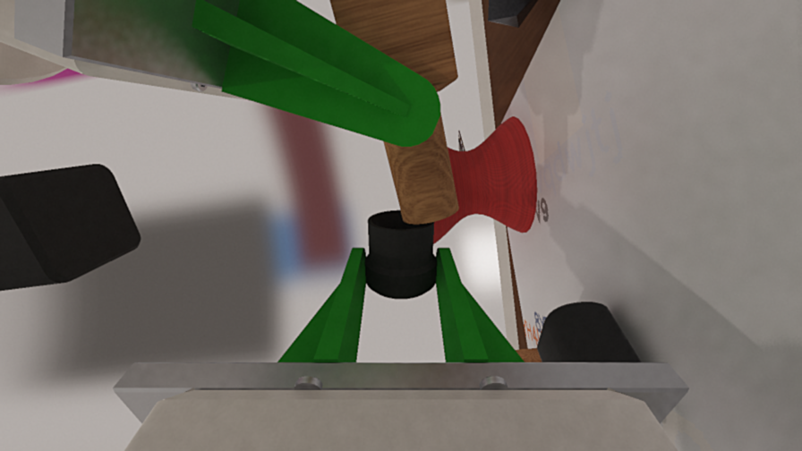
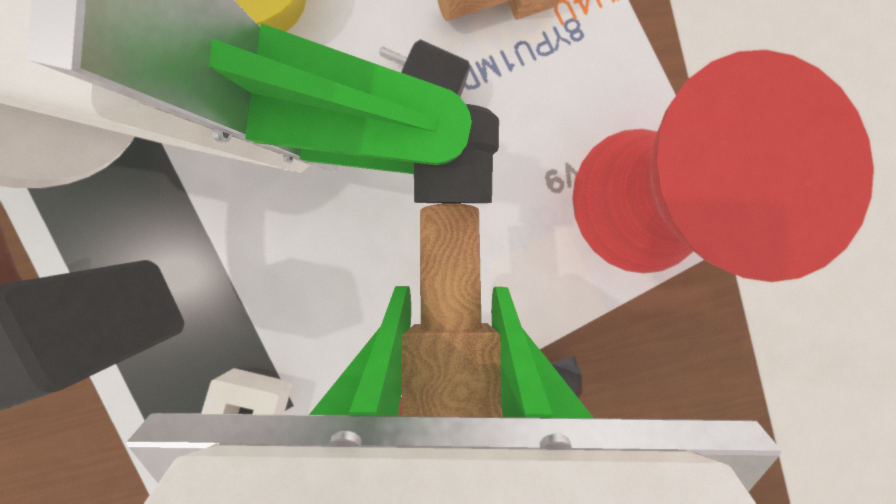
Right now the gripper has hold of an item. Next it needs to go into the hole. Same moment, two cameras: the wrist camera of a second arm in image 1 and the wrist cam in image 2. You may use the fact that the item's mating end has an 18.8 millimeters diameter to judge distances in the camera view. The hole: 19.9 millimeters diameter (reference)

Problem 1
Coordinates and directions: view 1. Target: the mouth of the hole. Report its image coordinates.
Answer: [400, 219]
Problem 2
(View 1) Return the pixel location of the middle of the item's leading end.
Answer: [430, 213]
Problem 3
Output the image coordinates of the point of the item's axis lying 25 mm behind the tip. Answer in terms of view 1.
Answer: [413, 136]
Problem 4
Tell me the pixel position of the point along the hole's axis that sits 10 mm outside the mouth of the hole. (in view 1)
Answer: [400, 190]
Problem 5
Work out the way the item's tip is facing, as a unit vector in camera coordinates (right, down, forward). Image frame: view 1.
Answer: [0.24, 0.92, 0.31]
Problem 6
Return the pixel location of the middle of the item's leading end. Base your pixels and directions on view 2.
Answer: [449, 210]
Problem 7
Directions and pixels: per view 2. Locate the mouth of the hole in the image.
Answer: [452, 202]
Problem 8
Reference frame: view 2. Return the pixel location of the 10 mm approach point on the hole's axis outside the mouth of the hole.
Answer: [452, 237]
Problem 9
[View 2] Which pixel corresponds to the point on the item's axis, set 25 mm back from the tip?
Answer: [450, 290]
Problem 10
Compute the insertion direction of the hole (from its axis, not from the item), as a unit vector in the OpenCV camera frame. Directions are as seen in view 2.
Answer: [0.01, -0.99, -0.12]
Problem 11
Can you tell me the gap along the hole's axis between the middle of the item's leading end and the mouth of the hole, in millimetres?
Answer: 2.4
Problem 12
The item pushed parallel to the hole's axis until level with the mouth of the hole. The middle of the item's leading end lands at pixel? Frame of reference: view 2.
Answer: [449, 203]
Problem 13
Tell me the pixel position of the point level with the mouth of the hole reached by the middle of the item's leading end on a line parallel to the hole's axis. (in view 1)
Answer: [430, 219]
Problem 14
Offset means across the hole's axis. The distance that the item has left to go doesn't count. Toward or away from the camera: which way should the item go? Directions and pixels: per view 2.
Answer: Toward the camera
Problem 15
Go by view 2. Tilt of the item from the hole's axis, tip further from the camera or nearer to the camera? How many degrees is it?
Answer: 14° further
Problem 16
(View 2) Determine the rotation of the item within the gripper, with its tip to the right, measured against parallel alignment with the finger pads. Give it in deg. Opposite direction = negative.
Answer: -1
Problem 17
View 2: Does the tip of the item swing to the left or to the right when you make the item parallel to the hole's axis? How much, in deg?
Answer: 1° right
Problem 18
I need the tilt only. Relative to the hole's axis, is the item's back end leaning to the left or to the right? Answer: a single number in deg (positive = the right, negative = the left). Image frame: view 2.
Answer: +1
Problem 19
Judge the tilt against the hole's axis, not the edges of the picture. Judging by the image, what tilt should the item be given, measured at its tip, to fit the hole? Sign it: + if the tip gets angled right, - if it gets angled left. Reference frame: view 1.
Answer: -14°
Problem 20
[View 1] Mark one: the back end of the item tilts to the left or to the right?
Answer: left
